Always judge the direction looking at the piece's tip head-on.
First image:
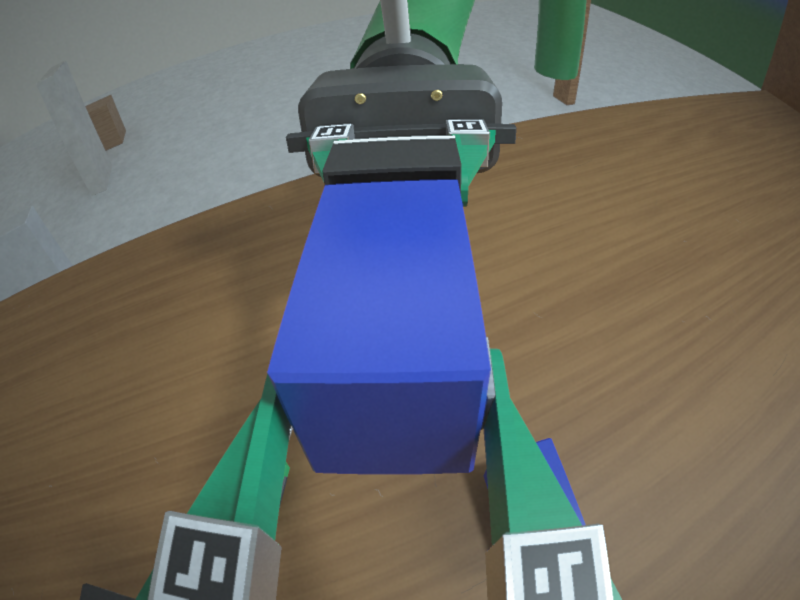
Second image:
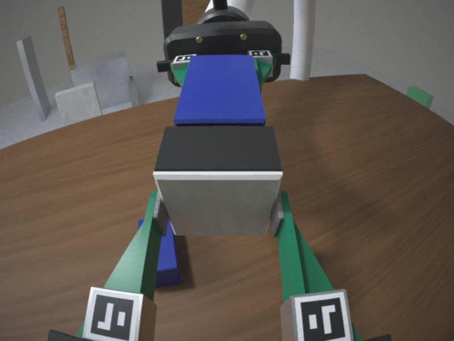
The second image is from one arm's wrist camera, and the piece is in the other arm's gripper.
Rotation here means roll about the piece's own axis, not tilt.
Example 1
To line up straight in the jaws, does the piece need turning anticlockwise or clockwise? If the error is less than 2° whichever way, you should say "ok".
Anticlockwise
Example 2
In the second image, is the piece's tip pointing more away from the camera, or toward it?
Toward
